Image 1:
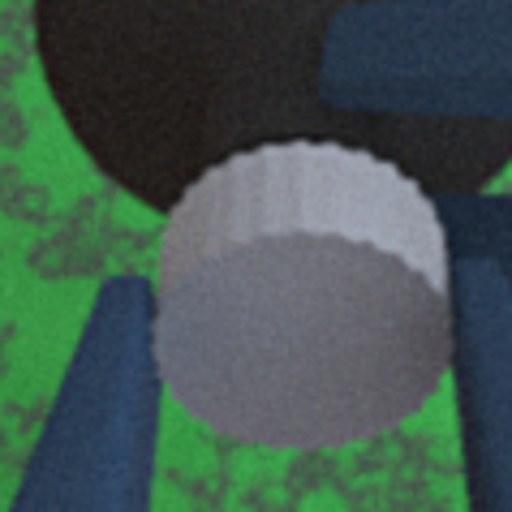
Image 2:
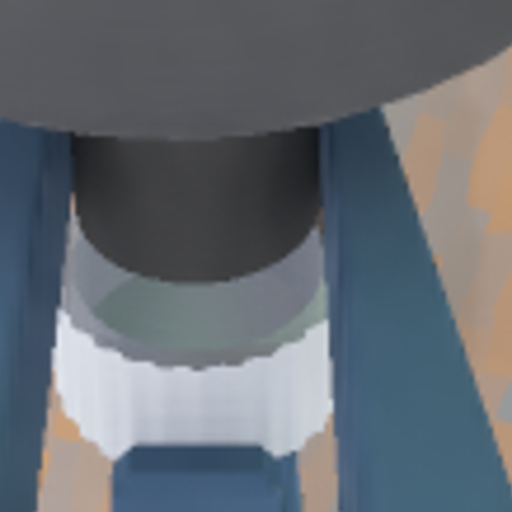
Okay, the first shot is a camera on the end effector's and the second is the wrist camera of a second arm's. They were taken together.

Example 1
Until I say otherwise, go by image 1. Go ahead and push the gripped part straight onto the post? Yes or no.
Yes. It's lined up and straight, so guide it straight on.
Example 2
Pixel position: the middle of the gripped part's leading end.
(303, 255)
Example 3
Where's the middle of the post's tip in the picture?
(303, 215)
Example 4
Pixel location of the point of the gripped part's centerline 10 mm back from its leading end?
(303, 329)
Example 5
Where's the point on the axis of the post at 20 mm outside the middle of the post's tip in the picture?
(303, 361)
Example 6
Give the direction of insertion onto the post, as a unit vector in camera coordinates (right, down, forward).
[-0.03, -0.55, 0.84]
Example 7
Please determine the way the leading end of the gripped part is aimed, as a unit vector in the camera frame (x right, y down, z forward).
[-0.03, -0.55, 0.84]
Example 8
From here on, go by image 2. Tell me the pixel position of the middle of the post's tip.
(198, 201)
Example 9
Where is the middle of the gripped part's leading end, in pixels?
(198, 256)
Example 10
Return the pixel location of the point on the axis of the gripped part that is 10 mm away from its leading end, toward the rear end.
(201, 341)
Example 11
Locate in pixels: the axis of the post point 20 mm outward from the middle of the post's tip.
(203, 372)
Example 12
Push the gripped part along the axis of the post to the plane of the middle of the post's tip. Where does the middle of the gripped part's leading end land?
(196, 201)
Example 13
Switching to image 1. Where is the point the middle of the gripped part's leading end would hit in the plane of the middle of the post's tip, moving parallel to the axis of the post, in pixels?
(303, 214)
